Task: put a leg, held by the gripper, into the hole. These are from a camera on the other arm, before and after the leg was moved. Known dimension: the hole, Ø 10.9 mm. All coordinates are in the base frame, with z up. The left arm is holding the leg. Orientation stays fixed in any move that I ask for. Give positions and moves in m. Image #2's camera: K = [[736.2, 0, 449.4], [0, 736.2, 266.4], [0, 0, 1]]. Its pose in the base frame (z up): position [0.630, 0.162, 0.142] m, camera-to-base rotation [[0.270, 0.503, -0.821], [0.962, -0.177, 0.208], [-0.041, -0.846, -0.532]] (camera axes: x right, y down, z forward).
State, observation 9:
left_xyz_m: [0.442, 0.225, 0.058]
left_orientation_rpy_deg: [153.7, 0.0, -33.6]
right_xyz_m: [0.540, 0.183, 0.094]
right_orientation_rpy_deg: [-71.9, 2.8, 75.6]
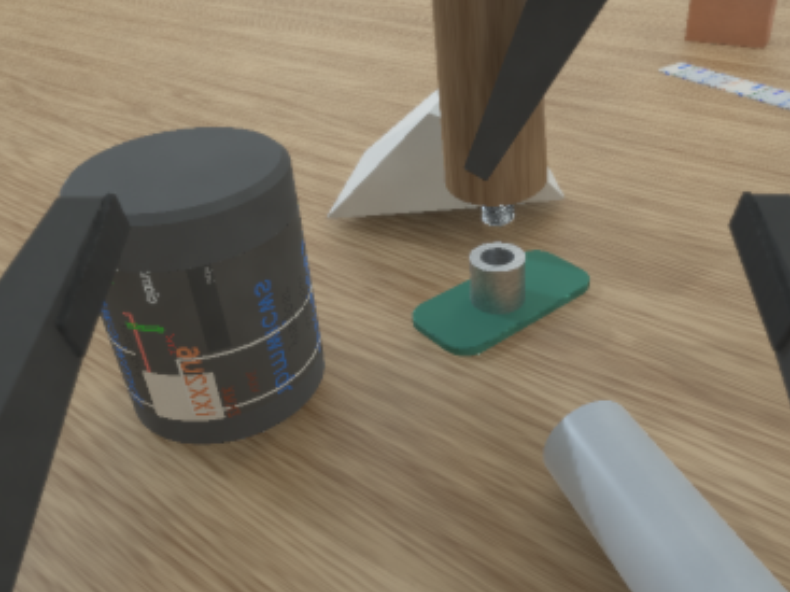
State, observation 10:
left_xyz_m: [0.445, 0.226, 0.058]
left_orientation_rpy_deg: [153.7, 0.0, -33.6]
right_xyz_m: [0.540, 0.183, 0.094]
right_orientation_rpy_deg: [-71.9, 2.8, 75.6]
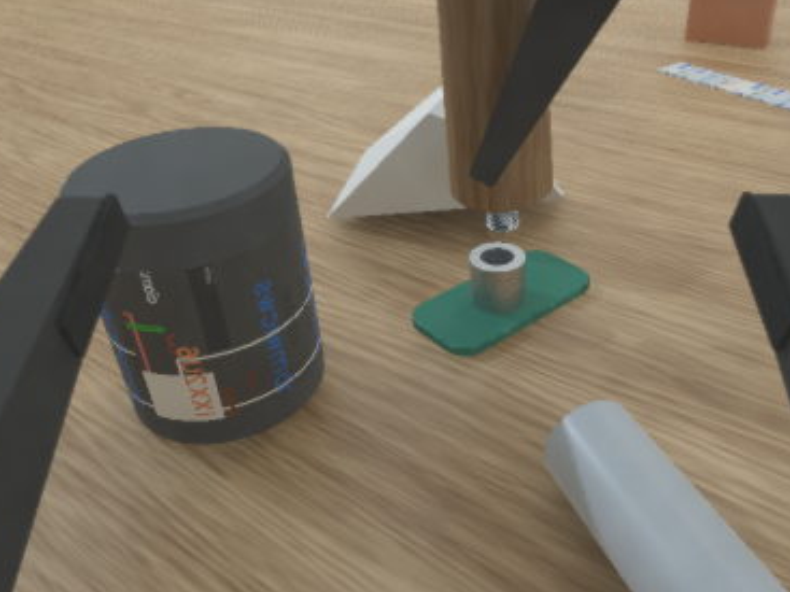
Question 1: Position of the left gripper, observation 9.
[0.442, 0.225, 0.058]
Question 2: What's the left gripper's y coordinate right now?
0.226 m
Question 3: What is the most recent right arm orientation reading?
[-71.9, 2.8, 75.6]
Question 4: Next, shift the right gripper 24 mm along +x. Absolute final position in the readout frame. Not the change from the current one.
[0.564, 0.183, 0.094]
